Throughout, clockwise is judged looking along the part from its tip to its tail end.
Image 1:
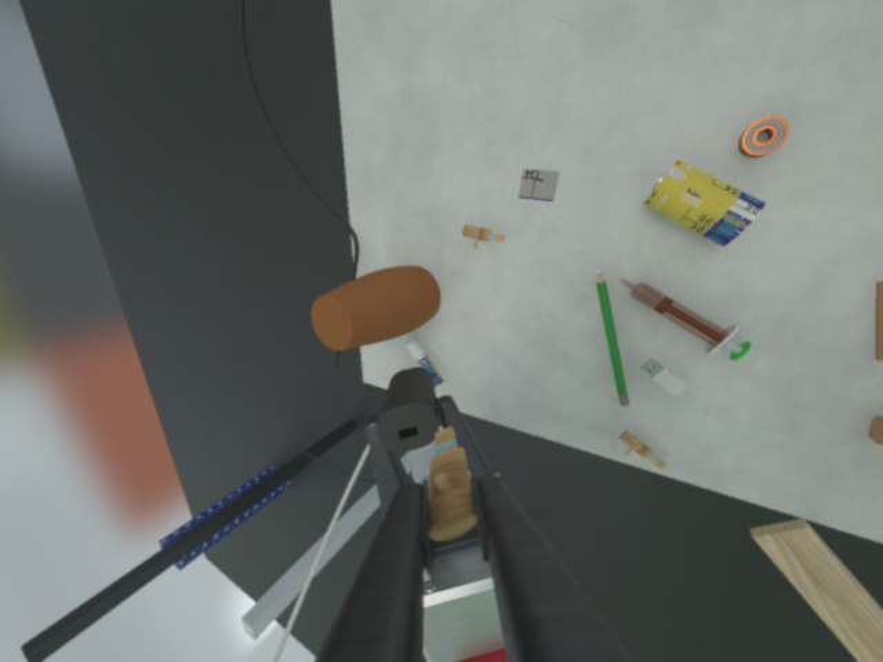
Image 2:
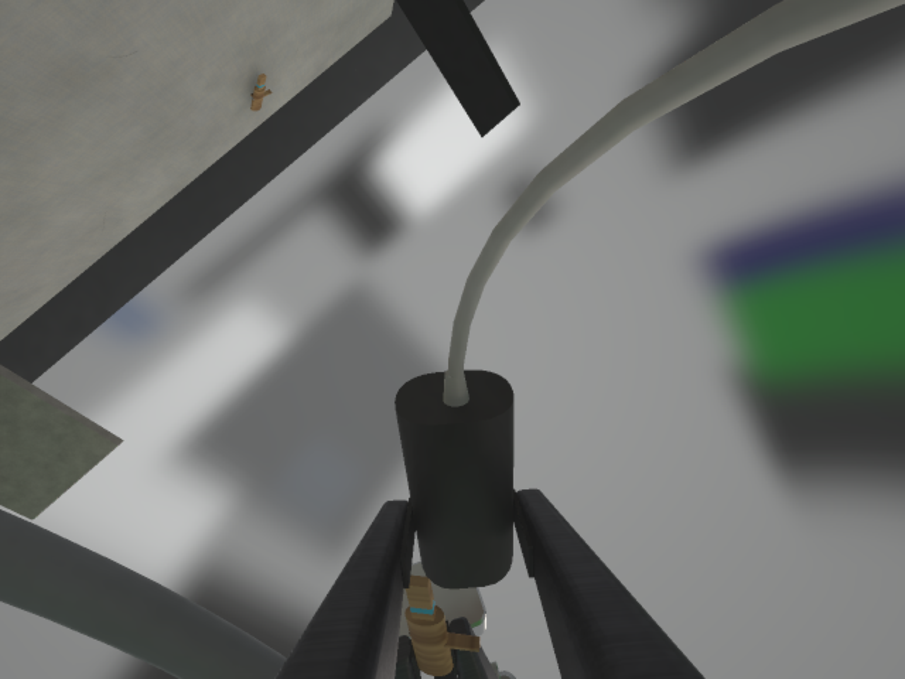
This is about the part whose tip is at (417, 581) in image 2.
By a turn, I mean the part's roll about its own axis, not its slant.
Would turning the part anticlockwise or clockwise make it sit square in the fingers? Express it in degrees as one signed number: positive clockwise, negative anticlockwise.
-21.4
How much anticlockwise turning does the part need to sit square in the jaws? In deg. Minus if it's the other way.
21.4
